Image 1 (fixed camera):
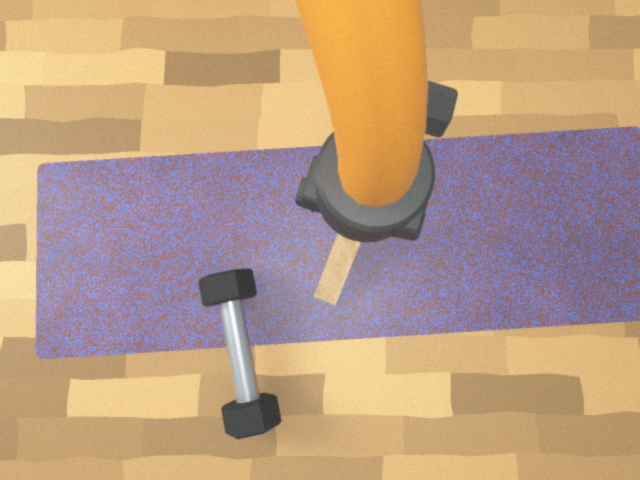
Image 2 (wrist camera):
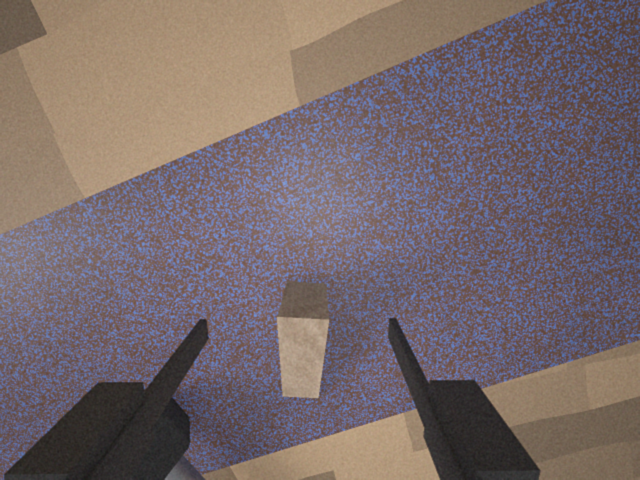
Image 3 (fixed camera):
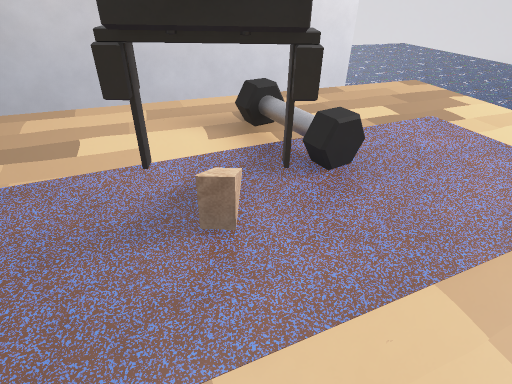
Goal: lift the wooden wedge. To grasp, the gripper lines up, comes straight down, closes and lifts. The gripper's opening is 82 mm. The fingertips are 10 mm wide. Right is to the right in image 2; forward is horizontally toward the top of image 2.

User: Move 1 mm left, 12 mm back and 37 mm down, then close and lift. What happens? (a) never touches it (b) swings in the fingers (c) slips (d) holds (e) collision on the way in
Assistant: d

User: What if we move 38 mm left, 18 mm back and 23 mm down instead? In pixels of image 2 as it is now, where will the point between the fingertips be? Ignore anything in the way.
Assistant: [232, 333]

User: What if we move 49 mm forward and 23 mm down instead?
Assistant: [299, 212]
